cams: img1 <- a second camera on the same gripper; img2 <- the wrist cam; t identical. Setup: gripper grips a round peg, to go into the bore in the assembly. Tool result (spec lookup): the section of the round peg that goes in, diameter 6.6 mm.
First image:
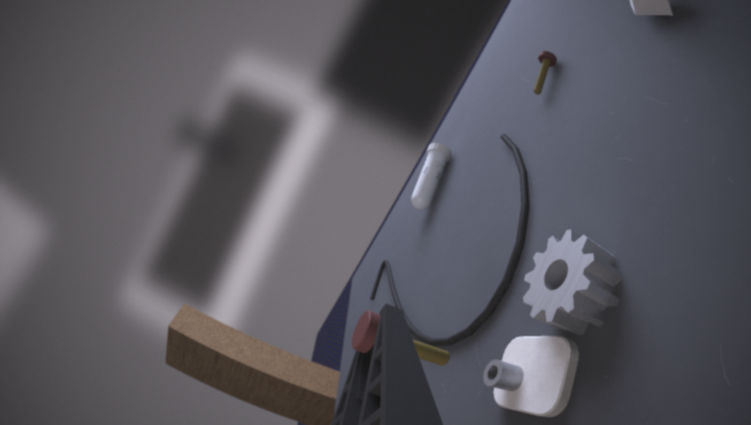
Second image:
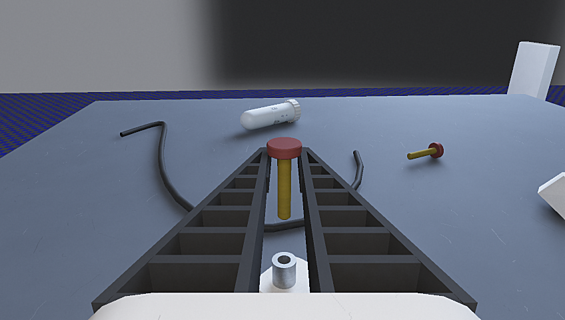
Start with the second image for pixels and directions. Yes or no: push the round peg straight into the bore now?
Yes. It's lined up and straight, so guide it straight in.
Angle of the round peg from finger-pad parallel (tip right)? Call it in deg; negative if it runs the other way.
0
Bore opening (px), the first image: (492, 372)
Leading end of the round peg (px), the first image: (446, 359)
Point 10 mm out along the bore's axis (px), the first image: (475, 367)
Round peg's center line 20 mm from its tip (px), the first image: (405, 345)
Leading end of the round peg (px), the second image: (284, 217)
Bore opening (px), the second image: (284, 259)
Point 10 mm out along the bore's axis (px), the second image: (284, 243)
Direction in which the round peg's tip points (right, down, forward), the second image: [0.00, 0.92, 0.40]
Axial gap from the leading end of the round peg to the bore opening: 25.8 mm
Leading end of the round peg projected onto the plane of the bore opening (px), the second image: (284, 259)
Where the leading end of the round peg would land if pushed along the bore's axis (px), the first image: (492, 372)
